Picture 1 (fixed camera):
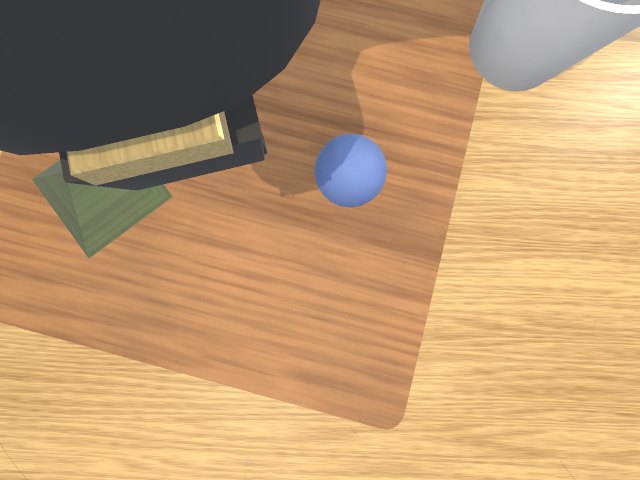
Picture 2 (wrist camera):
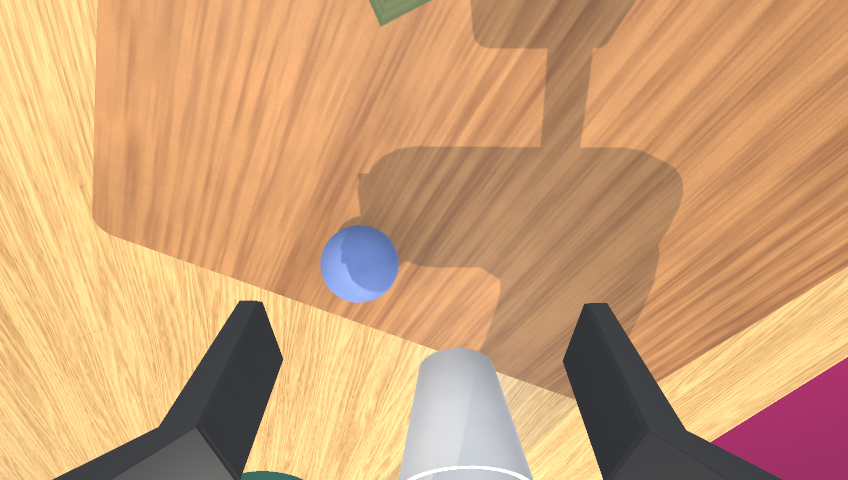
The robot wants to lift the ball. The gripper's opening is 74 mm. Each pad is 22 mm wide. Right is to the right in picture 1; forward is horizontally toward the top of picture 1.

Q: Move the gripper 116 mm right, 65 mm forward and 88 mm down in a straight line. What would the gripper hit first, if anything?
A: The cup
